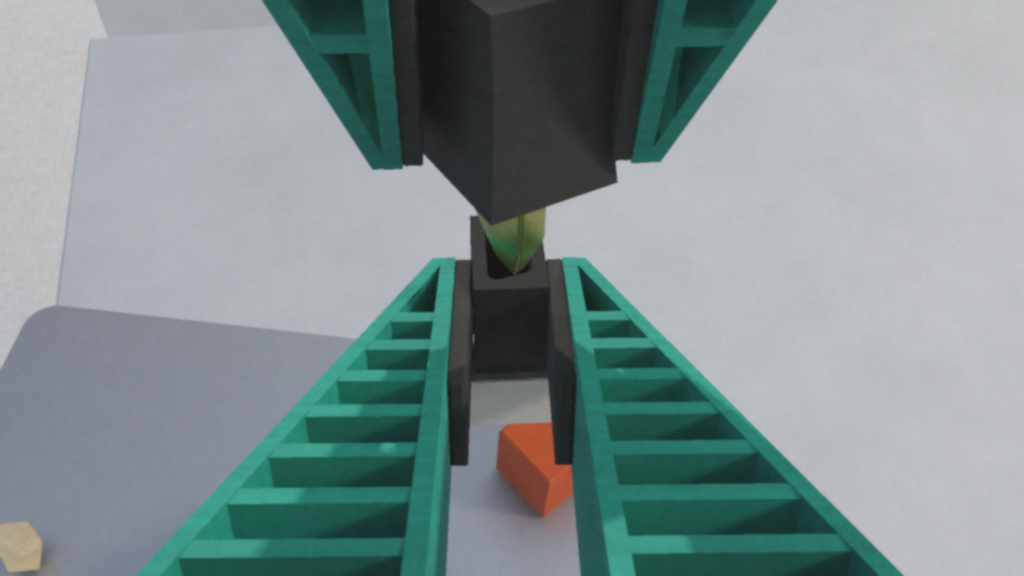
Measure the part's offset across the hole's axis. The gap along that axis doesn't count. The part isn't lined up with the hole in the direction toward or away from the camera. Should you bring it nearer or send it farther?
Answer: Farther

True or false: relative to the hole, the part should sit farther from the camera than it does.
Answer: True

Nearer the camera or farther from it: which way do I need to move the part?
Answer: Farther from it.

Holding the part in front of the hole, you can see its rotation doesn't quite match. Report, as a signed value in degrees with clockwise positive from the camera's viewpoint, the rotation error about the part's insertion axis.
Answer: -26.7 degrees
